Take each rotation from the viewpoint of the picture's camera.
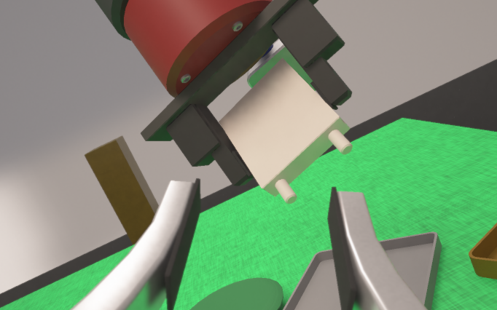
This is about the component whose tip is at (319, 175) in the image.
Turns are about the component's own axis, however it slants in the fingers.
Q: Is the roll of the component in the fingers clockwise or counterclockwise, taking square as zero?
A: Clockwise
